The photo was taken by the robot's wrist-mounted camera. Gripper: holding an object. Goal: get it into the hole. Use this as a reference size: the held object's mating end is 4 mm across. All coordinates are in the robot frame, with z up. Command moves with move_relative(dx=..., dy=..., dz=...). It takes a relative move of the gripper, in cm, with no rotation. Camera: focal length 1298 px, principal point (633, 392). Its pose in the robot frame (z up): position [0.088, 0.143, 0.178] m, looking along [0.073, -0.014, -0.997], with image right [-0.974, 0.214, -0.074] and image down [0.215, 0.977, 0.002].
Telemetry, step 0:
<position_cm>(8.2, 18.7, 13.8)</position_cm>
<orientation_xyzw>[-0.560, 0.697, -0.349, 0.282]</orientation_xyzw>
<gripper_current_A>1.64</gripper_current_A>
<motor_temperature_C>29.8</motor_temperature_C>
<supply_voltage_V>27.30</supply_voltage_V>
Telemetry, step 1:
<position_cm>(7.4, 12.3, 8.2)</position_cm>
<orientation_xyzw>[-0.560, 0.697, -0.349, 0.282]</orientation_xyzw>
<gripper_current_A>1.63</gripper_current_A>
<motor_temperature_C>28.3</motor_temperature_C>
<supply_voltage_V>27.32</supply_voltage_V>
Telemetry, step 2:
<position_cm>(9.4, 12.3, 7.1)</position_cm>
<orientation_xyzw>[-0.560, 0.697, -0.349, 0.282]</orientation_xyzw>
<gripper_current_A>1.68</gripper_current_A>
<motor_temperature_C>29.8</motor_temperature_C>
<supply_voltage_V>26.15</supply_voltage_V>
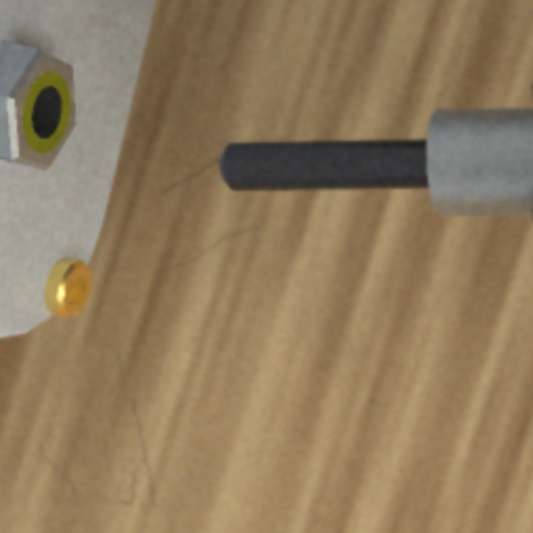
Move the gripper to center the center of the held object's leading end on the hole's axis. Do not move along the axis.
move_relative(dx=0.0, dy=-0.1, dz=0.0)
